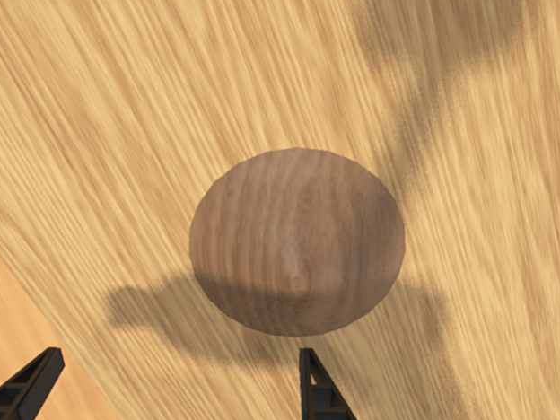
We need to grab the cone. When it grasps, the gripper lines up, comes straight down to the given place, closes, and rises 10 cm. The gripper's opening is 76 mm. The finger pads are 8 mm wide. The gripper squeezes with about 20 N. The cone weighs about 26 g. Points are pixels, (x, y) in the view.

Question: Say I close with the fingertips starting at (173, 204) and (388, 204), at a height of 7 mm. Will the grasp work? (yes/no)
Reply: no
